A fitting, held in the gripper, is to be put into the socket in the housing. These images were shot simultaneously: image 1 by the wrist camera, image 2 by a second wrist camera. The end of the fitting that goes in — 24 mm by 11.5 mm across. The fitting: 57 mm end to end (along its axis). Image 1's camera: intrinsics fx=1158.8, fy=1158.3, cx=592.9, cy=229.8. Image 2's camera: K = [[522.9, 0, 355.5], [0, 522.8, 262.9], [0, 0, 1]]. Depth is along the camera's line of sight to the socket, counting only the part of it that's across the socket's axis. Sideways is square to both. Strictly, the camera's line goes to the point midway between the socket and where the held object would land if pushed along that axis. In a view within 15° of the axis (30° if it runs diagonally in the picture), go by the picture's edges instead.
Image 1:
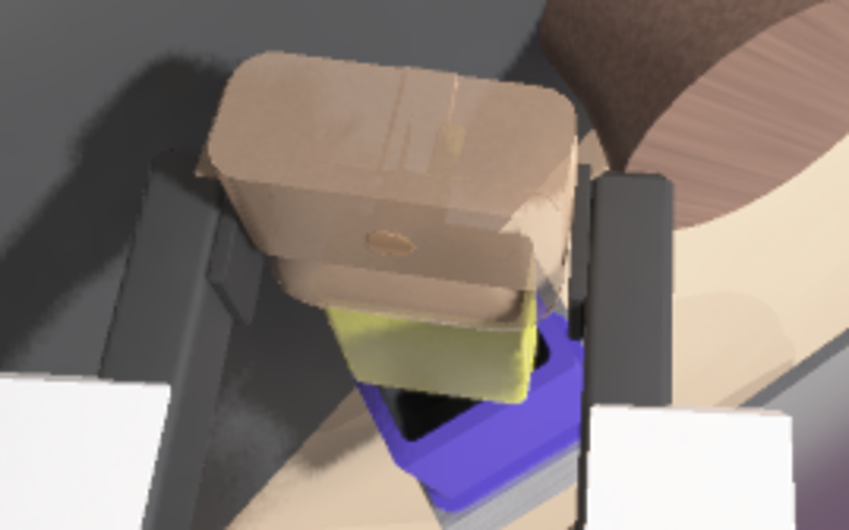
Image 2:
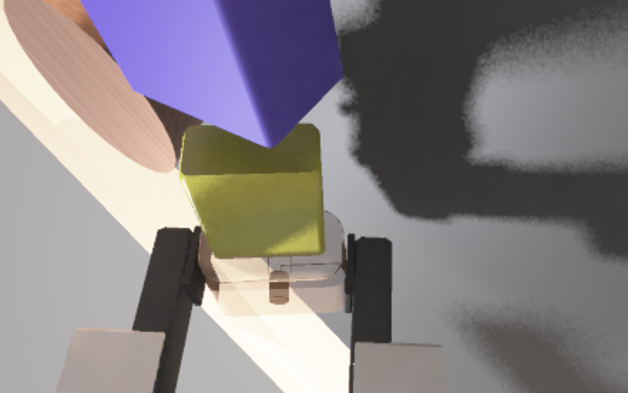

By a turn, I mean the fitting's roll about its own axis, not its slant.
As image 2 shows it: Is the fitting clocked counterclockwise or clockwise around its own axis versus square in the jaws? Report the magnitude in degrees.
6° counterclockwise
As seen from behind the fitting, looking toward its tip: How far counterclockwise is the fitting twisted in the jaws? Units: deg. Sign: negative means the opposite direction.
-6
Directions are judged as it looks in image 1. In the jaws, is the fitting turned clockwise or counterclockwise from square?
Clockwise
